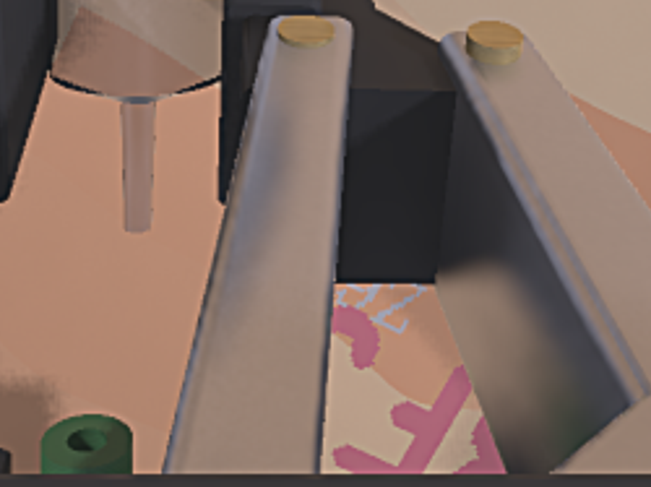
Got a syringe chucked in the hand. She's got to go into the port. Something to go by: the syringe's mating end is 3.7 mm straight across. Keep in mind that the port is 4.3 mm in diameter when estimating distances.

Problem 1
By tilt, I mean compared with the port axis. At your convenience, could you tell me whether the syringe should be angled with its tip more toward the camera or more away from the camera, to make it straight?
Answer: Away
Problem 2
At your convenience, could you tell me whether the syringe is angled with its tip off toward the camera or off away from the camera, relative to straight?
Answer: Toward
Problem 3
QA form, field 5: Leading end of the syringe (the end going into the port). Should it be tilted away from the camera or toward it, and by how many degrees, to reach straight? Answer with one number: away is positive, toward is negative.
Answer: 3°
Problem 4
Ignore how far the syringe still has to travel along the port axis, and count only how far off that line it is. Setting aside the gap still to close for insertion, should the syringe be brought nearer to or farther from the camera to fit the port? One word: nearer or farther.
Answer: nearer
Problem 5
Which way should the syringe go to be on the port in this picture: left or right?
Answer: left
